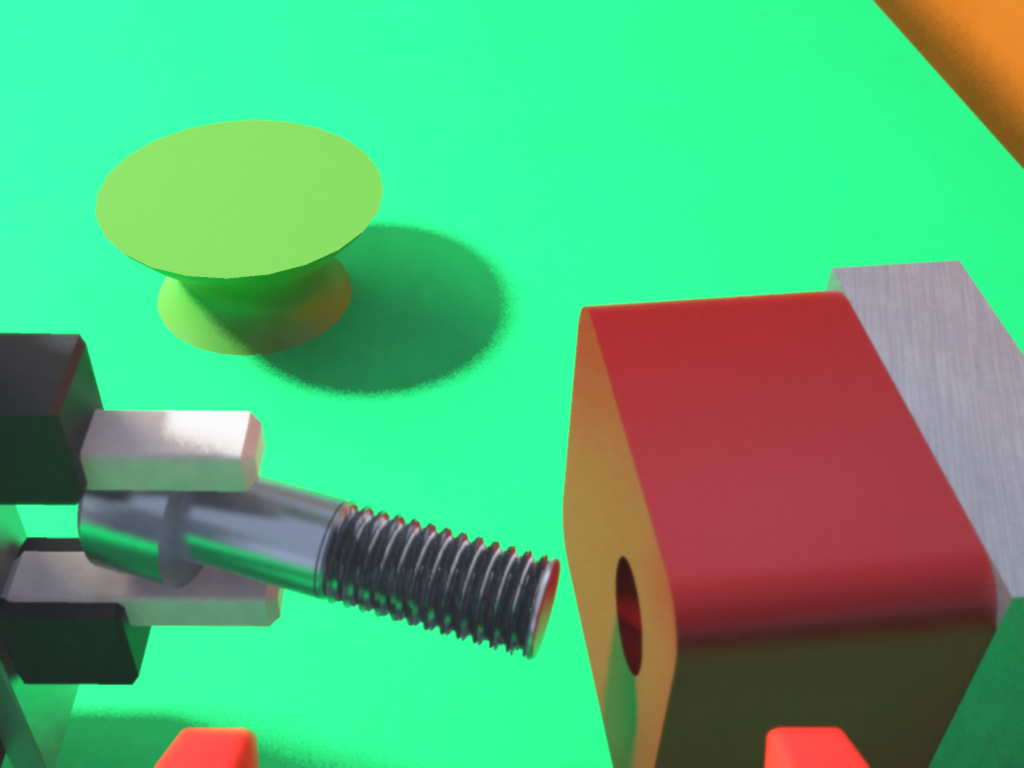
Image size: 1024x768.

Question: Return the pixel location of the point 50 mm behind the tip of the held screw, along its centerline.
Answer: (237, 522)
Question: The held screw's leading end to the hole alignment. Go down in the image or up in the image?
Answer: down
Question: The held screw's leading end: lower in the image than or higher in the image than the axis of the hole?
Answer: higher
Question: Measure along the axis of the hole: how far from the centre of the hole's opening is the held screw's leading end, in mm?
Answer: 12 mm
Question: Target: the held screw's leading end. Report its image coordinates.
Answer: (547, 609)
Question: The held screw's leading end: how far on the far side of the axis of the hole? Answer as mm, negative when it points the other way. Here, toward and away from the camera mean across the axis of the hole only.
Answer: 1
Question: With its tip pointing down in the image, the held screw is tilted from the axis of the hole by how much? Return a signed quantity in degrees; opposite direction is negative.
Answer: 21
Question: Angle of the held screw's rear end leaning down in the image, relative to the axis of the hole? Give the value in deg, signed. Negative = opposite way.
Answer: -21
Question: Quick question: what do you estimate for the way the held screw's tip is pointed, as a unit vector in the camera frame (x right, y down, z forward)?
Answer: [0.96, 0.24, -0.17]
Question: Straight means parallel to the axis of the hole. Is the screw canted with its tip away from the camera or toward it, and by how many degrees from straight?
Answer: Tip toward the camera, 14°
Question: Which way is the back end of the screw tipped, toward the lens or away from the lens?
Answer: Away from the lens
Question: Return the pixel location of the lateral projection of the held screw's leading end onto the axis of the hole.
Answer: (549, 623)
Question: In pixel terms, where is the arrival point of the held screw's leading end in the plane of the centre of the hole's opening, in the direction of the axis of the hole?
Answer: (625, 602)
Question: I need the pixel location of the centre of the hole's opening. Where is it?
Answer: (628, 615)
